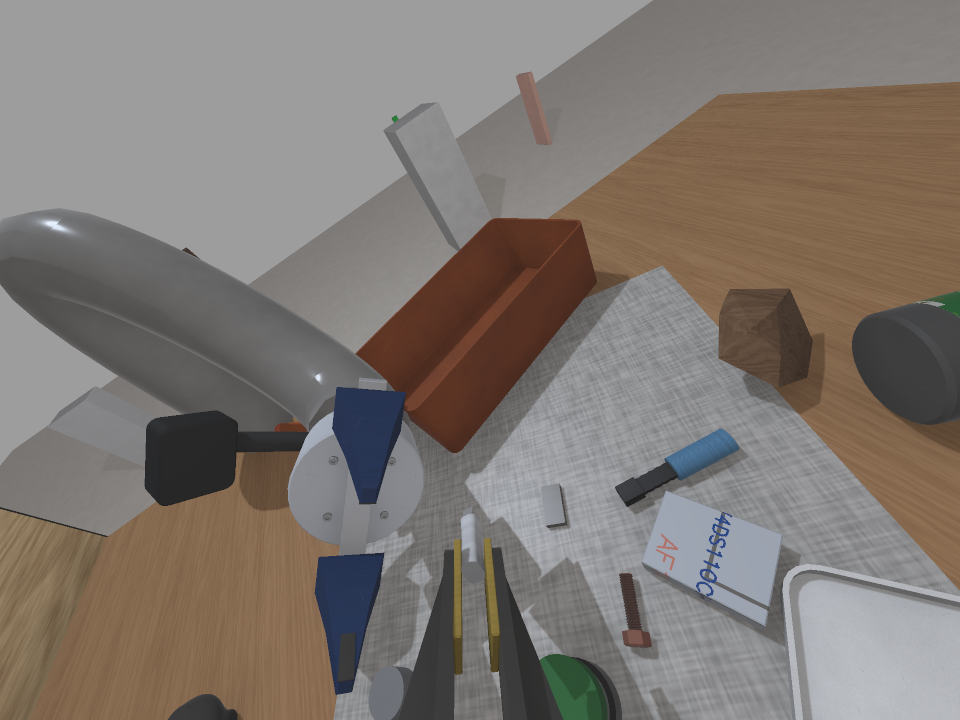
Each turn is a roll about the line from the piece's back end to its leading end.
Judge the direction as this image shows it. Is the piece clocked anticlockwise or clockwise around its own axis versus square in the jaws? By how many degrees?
29.0 degrees anticlockwise
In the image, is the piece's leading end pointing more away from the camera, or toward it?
Away
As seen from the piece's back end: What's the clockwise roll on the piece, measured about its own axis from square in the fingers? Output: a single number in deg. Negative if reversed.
-29.0
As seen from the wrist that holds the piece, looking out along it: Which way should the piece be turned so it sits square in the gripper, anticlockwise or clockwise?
Clockwise
